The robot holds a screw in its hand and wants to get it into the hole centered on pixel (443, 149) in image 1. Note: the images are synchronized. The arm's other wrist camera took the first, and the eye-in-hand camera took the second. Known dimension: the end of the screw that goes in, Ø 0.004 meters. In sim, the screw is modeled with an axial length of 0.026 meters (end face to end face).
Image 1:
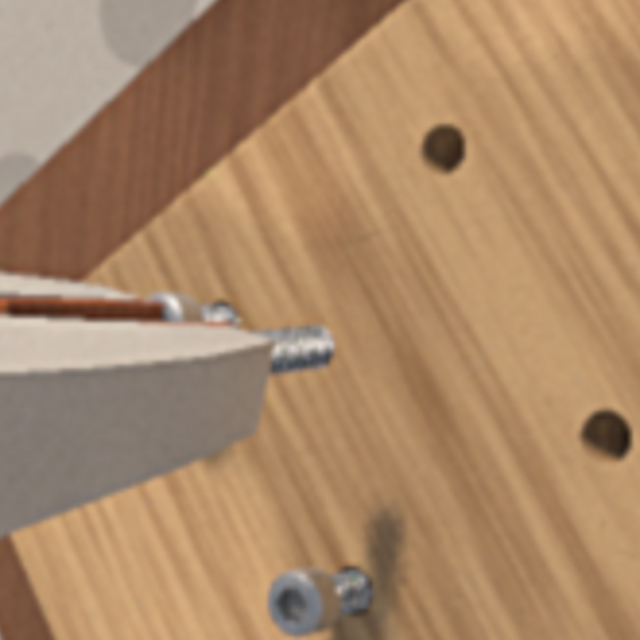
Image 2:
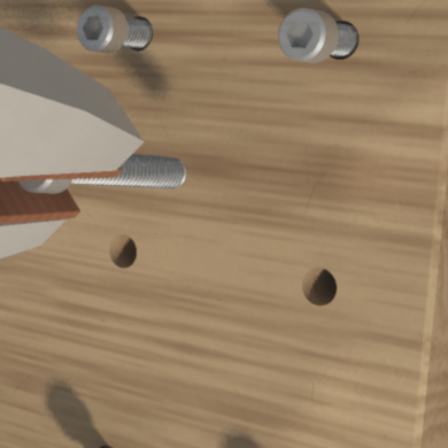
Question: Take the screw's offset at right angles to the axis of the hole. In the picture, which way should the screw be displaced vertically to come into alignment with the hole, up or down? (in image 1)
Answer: Up

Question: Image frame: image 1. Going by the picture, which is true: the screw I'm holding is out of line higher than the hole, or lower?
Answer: lower

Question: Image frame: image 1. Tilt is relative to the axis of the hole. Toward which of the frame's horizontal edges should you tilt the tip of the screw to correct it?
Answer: Toward the bottom edge

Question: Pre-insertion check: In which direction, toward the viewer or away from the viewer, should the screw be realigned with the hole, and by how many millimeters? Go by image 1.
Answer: Toward the viewer, 3 mm

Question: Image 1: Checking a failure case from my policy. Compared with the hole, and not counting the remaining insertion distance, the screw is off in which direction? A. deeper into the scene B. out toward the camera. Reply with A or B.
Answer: A
